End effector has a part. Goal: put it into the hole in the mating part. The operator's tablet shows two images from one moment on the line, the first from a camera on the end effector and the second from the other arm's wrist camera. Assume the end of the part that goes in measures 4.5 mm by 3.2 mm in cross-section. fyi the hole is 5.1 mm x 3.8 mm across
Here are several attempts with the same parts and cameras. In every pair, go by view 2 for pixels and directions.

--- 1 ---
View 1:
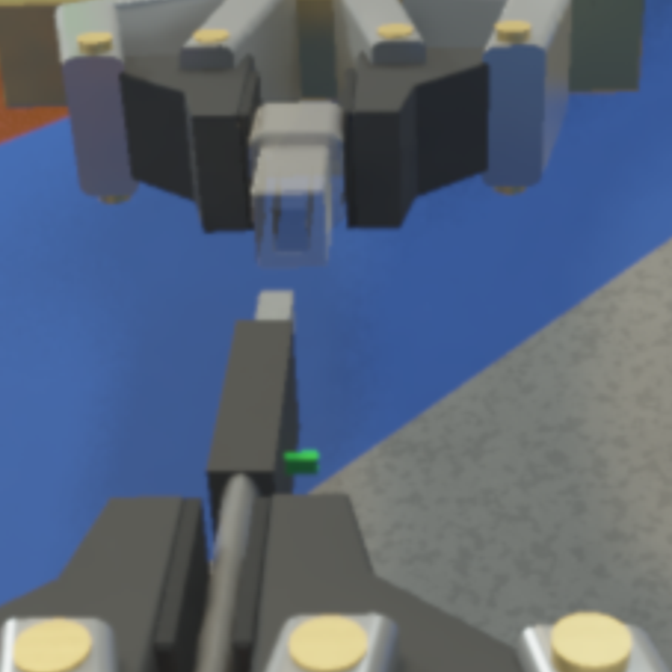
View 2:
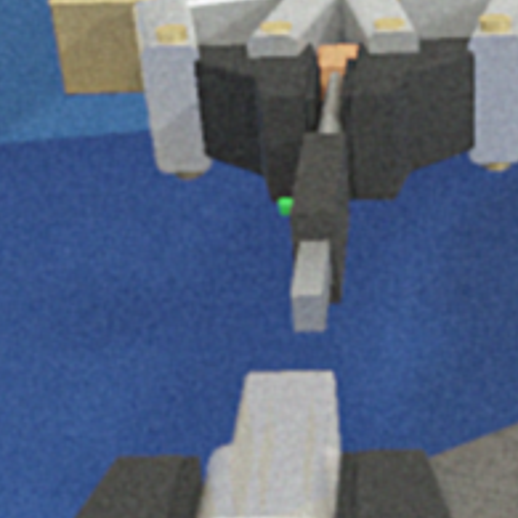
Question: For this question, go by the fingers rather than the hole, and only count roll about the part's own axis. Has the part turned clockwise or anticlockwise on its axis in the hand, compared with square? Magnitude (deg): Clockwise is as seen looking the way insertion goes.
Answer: 0°

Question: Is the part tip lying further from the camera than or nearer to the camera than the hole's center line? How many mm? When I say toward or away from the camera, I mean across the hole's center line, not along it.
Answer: 0.0 mm

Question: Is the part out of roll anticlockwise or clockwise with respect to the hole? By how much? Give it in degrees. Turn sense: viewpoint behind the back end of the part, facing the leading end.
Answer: 0°
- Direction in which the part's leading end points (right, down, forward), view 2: [0.00, 0.51, -0.86]

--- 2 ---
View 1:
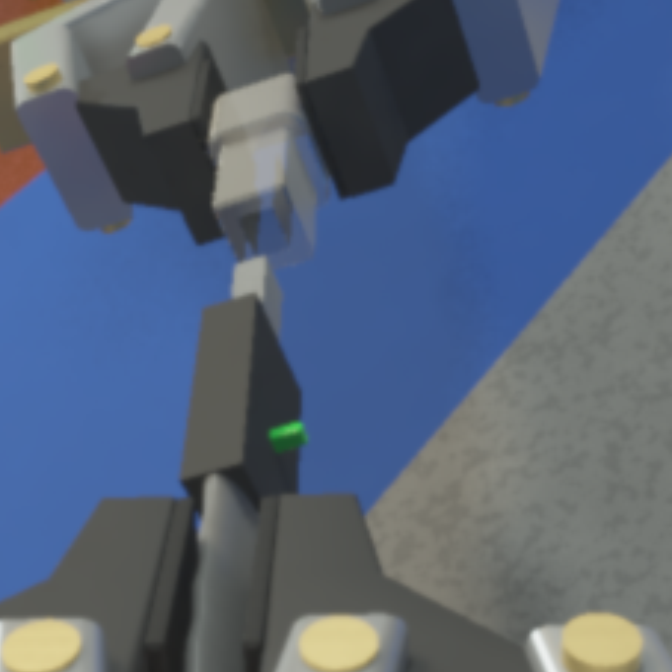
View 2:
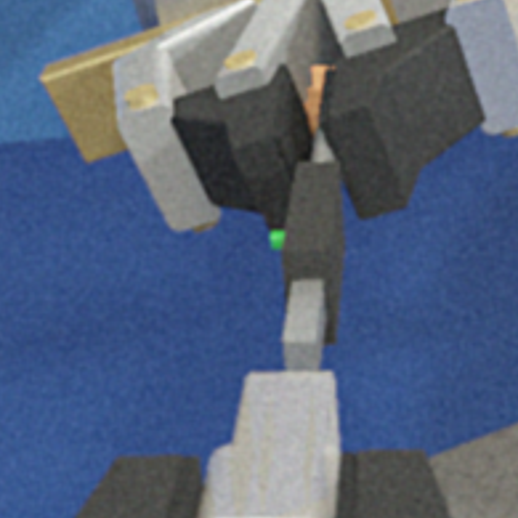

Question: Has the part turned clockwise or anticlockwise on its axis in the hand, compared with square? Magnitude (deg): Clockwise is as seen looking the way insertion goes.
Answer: Anticlockwise, 17°

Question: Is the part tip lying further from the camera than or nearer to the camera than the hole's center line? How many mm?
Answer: Nearer, 0.2 mm

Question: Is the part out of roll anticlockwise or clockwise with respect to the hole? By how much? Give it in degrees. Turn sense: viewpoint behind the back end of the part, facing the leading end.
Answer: 0°
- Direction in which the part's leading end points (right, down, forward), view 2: [0.00, 0.51, -0.86]

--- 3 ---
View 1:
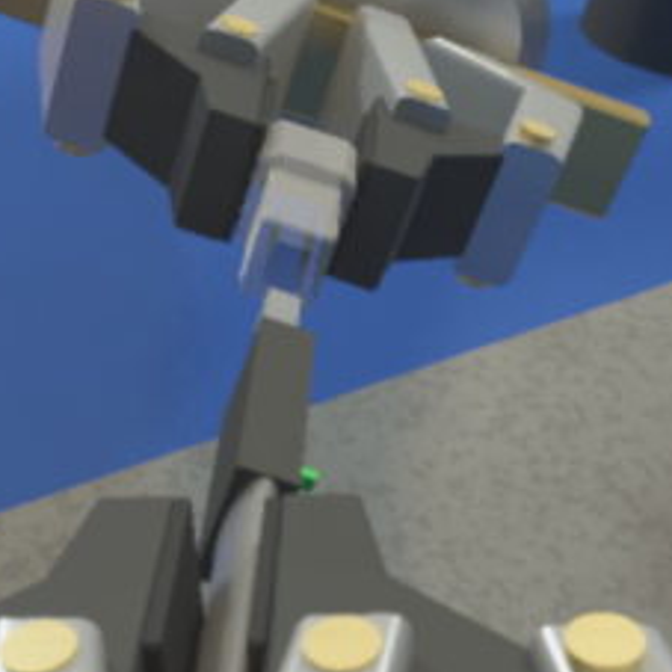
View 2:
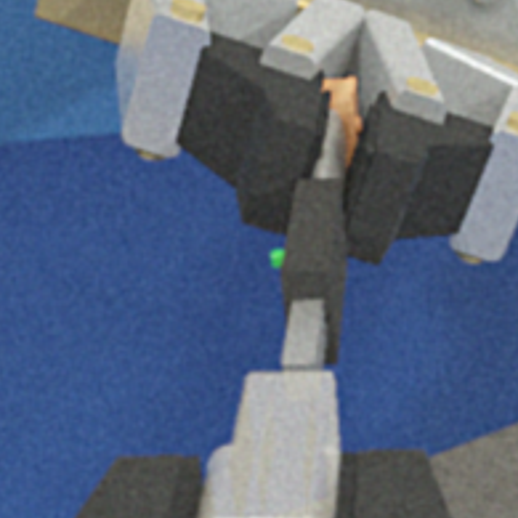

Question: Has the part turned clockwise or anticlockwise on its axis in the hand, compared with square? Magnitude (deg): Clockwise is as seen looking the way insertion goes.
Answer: Clockwise, 22°

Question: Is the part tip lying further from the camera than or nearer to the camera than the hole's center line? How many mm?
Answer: Further, 1.2 mm

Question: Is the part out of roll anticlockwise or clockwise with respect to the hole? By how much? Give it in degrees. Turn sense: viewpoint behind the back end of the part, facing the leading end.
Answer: Clockwise, 1°
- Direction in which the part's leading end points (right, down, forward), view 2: [0.00, 0.51, -0.86]

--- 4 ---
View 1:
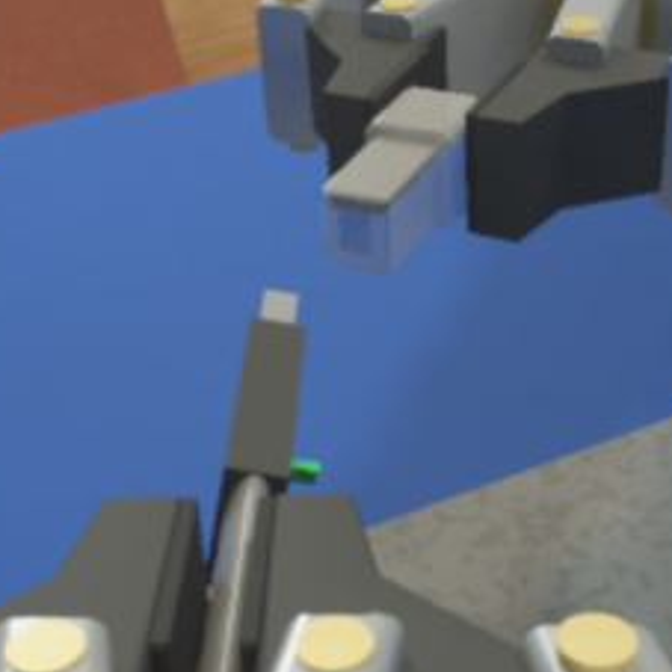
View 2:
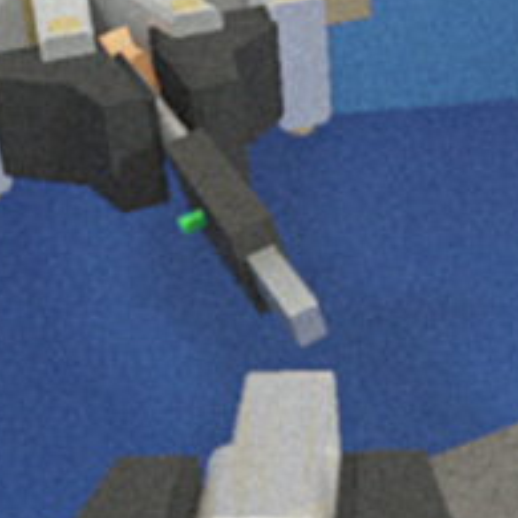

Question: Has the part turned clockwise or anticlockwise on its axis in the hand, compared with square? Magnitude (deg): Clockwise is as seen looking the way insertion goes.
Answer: Clockwise, 13°

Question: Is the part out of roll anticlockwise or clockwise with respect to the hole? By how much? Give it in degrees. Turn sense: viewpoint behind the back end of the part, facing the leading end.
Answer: Clockwise, 13°
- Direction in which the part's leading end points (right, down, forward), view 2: [0.43, 0.52, -0.74]
